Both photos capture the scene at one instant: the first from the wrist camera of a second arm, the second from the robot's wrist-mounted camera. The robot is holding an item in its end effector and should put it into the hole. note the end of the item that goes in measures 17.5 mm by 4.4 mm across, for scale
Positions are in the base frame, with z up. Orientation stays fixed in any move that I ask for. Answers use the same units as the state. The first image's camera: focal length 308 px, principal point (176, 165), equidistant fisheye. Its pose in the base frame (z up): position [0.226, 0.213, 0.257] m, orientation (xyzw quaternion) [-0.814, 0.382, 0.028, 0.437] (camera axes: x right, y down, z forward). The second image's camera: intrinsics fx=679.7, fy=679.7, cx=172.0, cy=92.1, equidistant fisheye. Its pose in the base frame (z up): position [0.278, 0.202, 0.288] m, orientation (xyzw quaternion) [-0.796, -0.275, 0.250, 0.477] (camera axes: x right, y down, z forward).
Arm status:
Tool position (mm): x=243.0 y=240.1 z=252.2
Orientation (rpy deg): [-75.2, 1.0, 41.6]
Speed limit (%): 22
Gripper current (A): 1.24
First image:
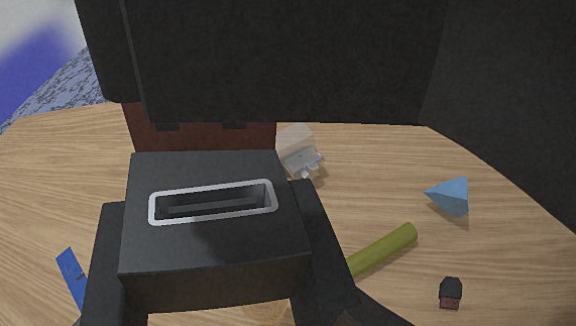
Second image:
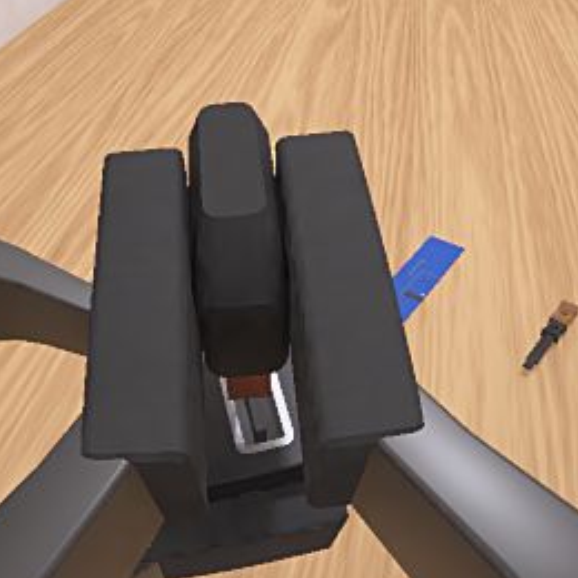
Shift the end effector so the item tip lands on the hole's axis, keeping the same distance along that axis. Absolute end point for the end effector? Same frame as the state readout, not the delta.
x=243.1 y=240.0 z=252.2
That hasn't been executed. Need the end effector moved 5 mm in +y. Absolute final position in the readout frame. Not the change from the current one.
x=243.0 y=245.1 z=252.2
